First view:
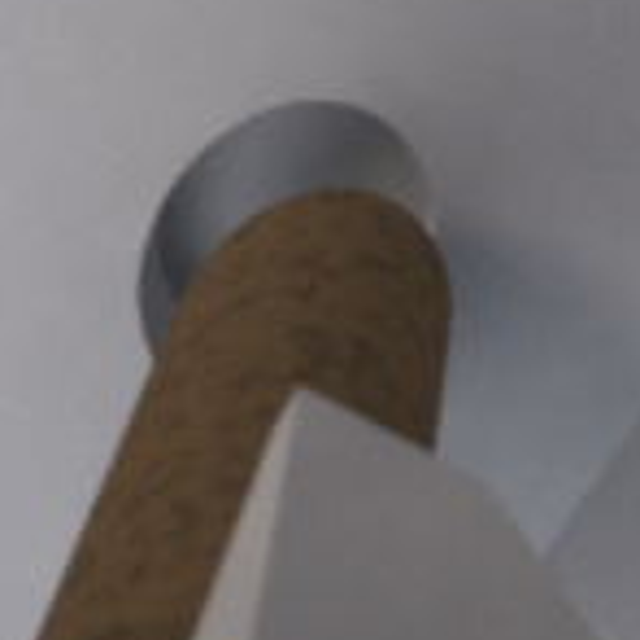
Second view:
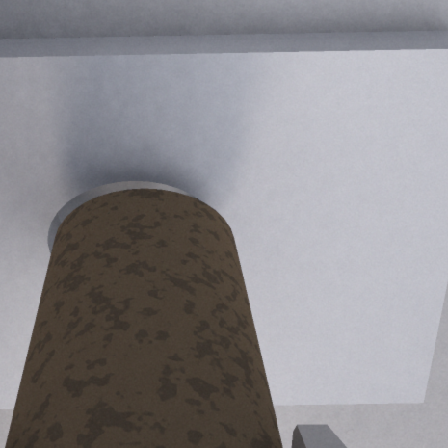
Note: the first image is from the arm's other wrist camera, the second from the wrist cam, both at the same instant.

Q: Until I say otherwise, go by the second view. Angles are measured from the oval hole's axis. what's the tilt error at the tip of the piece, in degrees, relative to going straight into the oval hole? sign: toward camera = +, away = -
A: +2.7°
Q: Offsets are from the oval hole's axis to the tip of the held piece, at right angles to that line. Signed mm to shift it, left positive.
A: 2 mm
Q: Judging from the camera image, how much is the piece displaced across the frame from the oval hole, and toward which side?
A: 2 mm toward the right
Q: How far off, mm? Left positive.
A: -2 mm
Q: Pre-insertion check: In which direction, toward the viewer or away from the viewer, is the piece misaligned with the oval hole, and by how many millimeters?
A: Toward the viewer, 4 mm
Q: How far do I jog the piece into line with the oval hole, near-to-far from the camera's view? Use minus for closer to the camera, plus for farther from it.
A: +4 mm
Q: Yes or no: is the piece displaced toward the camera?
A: Yes
